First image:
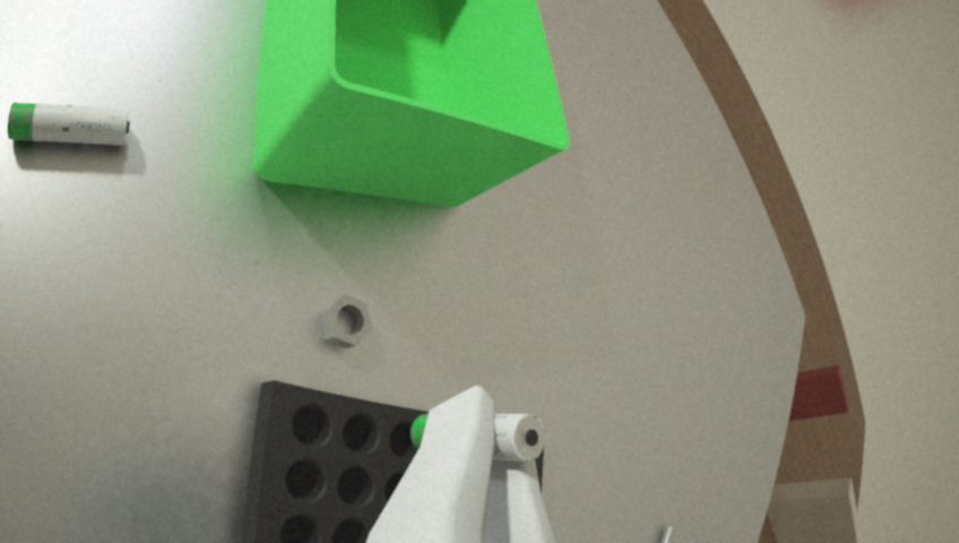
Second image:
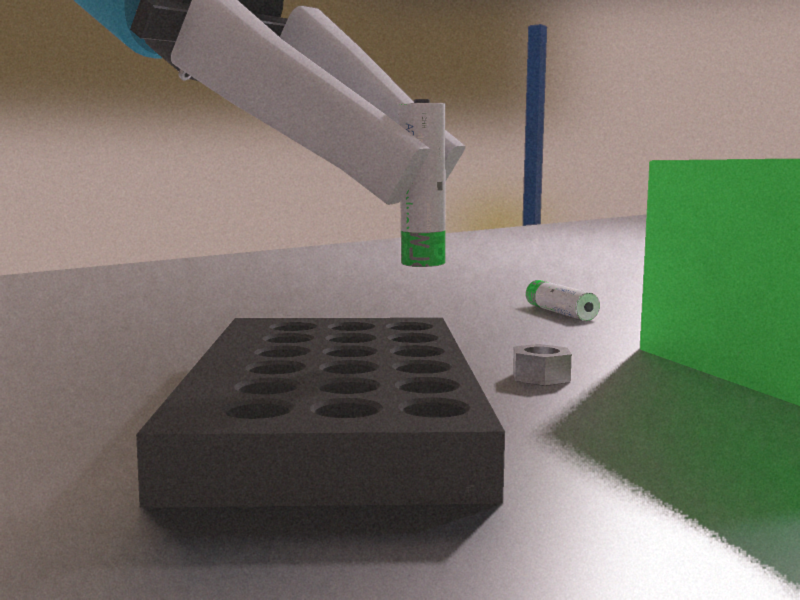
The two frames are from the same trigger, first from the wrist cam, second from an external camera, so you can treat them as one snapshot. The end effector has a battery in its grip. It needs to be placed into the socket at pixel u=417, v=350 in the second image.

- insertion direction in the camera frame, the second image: [-0.01, 0.99, 0.16]
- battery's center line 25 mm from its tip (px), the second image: (422, 185)
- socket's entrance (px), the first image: (406, 440)
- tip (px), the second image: (423, 263)
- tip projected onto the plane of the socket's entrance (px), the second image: (422, 345)
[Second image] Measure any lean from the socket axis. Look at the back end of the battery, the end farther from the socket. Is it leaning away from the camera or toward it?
Toward it
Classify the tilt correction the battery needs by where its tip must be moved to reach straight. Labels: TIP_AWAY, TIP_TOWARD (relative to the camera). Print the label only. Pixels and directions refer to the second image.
TIP_TOWARD
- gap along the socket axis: 27 mm
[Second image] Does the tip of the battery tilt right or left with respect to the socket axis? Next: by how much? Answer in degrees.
1° right
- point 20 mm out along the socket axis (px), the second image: (417, 288)
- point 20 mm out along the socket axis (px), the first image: (434, 441)
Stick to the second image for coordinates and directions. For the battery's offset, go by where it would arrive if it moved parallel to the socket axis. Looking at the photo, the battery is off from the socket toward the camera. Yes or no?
No
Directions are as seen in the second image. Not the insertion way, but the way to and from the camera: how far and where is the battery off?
9 mm too far from the camera
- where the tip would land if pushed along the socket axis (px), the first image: (389, 432)
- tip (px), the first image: (426, 433)
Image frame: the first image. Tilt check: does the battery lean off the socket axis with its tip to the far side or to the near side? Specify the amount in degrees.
3° to the near side
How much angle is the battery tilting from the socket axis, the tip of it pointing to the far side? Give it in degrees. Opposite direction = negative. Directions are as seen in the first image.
-3
